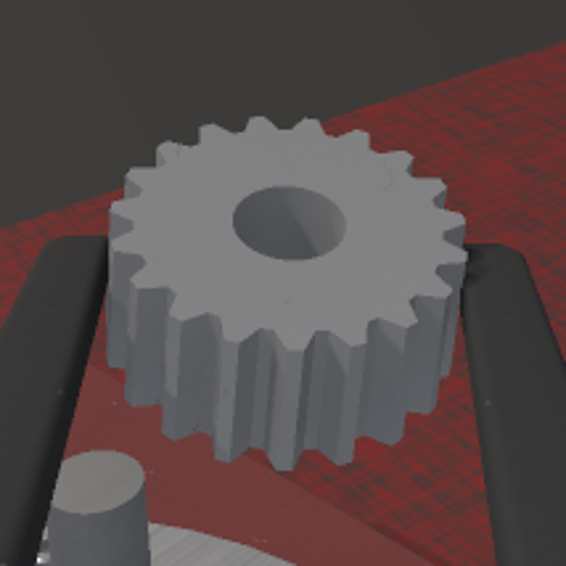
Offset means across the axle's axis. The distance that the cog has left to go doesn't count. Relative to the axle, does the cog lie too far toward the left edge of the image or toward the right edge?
It lies too far toward the right edge.
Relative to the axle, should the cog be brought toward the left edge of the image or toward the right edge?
It should be brought toward the left edge.
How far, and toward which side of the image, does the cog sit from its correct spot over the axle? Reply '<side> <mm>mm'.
right 16.6mm
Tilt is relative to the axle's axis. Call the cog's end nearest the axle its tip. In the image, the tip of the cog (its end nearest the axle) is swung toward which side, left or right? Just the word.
left
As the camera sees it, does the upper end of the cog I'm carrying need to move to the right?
No
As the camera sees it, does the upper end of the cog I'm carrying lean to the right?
Yes
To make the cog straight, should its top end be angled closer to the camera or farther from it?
It should be angled farther from the camera.
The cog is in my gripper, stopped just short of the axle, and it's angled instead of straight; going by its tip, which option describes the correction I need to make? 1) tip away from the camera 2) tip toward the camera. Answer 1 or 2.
2
